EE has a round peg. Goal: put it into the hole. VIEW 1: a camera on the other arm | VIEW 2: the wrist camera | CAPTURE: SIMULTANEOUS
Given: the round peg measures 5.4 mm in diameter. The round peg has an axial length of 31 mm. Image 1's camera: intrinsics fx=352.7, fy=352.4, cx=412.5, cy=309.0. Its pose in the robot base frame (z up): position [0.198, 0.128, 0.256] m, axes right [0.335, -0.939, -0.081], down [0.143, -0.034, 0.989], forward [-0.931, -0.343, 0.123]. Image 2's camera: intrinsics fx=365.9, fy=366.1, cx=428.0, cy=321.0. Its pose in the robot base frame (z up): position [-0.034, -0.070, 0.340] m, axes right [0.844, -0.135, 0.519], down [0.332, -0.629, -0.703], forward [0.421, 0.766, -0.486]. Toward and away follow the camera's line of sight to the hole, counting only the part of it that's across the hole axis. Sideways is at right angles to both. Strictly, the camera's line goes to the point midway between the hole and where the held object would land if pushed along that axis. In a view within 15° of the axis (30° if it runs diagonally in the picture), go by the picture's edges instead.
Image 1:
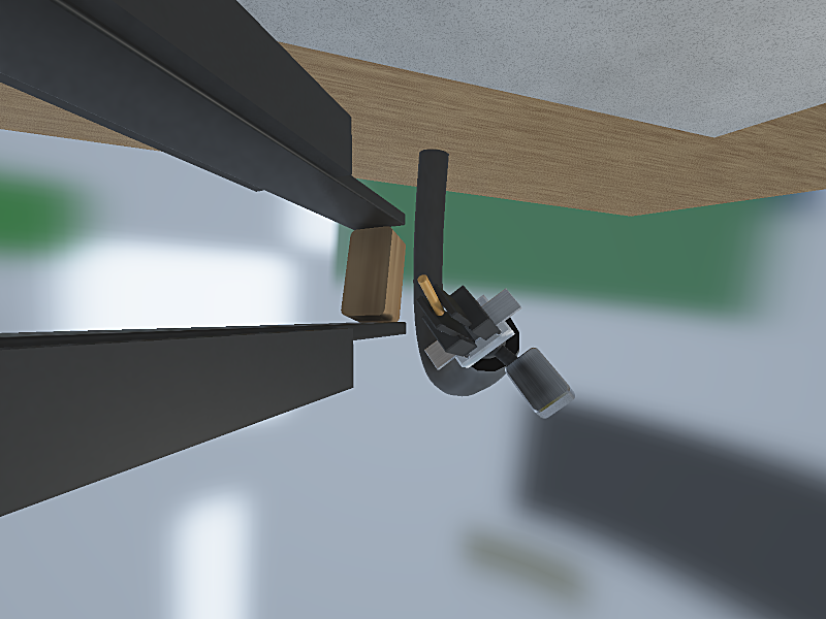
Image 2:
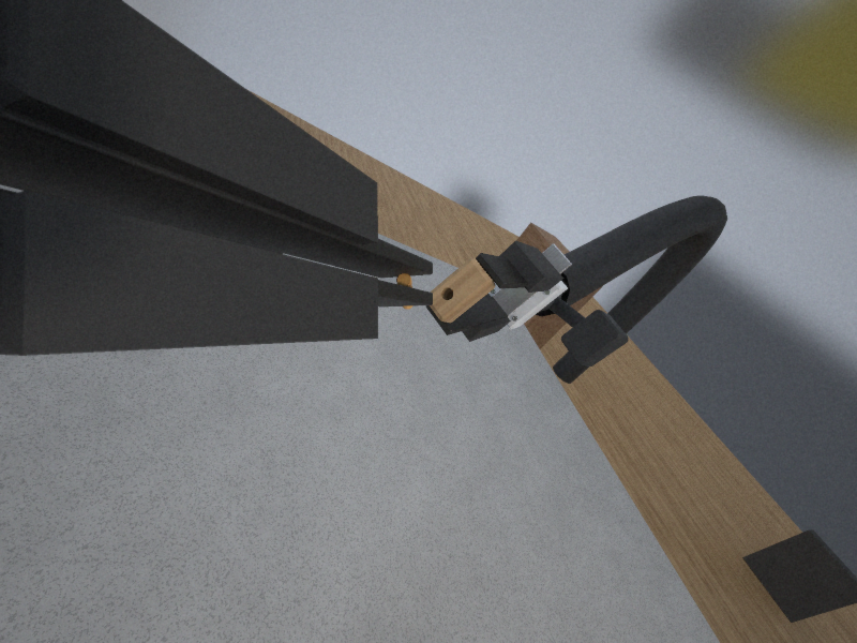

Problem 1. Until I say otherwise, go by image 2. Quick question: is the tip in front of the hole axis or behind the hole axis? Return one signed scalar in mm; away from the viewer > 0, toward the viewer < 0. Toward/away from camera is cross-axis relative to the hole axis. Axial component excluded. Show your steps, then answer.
Image 2: tip at (407, 303), hole at (447, 293)
Image 1: tip at (422, 278), hole at (383, 272)
Let g be the gap along the axis, d the offset away from image 2's camera, and s the offset downward in image 2
s ≈ 11.1 mm
In image 2 it looks 13.9 mm out along the axis: 0.3 g + 0.95 d - 0.09 s = 13.9
In image 1 it looks 17.9 mm out along the axis: 0.55 g - 0.83 d - 0.1 s = 17.9
Solving: g = 39.4 mm, d = 3.2 mm
=> 3.2
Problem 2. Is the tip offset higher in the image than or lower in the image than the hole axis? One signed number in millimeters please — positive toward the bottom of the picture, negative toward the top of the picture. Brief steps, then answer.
Tip at (407, 303), hole at (447, 293)
Gap along the axis ≈ 39.6 mm
Pushed straight in, it lands at (434, 311)
Its miss has a component of 20.6 px toward the bottom of the picture
Scale that way ≈ 1.86 px/mm
Offset = 20.6 / 1.86 = 11.1 mm
=> 11.1
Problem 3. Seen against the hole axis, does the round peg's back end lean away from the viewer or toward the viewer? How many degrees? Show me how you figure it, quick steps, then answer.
Tip at (407, 303)
30 mm back along its center line: (404, 281)
If it were straight, that would be at (376, 295)
The difference has a component of 18.5 px toward the viewer
At about 2.52 px/mm, that's 18.5 / 2.52 = 7.3 mm
Its back end leans asin(7.3 / 30) = 14° that way, so its tip points away from the viewer
=> toward, 14°
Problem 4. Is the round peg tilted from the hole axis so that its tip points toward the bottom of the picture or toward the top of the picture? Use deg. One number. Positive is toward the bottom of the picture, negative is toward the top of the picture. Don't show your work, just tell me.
16
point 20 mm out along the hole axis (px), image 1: (401, 286)
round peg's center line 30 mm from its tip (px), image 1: (439, 311)
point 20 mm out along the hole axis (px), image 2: (436, 288)
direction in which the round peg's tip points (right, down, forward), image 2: [-0.02, 0.22, 0.97]
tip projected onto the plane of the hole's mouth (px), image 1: (391, 247)
